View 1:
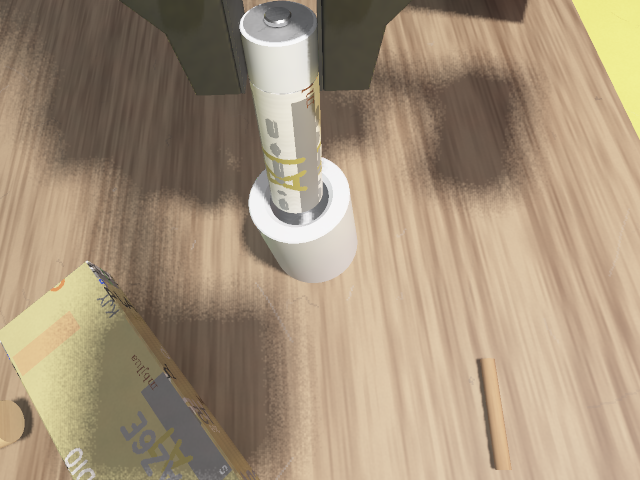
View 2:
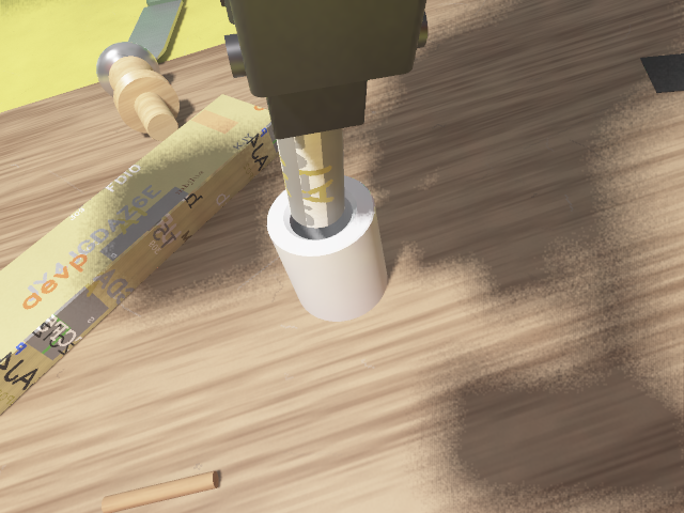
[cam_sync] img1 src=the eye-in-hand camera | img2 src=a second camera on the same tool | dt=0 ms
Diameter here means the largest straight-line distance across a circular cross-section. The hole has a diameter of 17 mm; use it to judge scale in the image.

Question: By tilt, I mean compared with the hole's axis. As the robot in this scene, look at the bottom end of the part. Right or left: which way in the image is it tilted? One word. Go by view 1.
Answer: left
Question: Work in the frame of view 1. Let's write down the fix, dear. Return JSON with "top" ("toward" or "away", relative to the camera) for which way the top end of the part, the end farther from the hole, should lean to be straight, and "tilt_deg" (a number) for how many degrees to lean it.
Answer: {"top": "toward", "tilt_deg": 5.1}
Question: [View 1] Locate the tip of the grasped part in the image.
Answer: [296, 193]
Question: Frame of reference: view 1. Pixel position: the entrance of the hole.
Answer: [298, 195]
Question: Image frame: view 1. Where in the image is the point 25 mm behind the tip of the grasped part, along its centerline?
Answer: [289, 124]
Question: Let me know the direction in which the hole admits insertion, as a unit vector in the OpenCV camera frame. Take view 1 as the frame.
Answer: [0.14, 0.42, 0.90]
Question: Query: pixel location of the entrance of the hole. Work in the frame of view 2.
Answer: [319, 211]
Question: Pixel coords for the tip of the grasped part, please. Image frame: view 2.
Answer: [317, 206]
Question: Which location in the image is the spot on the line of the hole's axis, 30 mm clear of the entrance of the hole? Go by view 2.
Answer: [289, 115]
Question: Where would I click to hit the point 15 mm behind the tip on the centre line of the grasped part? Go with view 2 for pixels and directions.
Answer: [312, 165]
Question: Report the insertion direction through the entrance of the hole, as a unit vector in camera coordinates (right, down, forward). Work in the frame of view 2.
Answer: [0.18, 0.60, 0.78]
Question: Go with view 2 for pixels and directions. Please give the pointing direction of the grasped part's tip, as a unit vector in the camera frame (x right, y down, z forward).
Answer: [0.02, 0.54, 0.84]
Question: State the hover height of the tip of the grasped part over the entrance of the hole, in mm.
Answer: 1.9
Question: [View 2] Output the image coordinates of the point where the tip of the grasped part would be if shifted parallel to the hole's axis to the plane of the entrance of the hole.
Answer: [318, 211]
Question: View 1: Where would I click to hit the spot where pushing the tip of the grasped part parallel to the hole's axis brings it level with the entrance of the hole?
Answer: [298, 196]
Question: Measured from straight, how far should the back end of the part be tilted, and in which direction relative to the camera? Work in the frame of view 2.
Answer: 7.3°, away from the camera
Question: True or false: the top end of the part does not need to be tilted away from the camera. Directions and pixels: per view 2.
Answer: False
